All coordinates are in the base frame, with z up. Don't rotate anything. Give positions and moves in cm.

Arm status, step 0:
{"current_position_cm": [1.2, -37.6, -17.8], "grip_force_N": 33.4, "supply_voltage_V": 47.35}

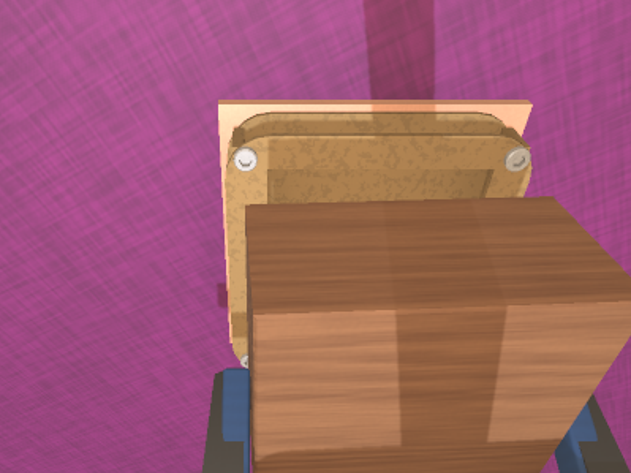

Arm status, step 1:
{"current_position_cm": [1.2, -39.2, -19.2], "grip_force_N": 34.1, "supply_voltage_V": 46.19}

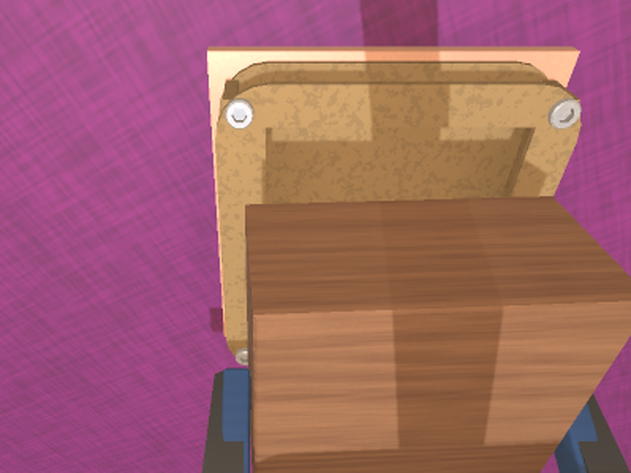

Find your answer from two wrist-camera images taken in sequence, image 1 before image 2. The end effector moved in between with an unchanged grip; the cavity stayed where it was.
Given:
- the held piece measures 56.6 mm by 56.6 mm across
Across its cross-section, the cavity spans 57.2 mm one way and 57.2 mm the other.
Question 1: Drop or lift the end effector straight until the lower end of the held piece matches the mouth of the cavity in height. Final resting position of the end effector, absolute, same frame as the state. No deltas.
[1.2, -39.2, -21.7]
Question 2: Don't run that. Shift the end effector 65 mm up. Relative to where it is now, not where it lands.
[0.0, 0.0, 6.5]
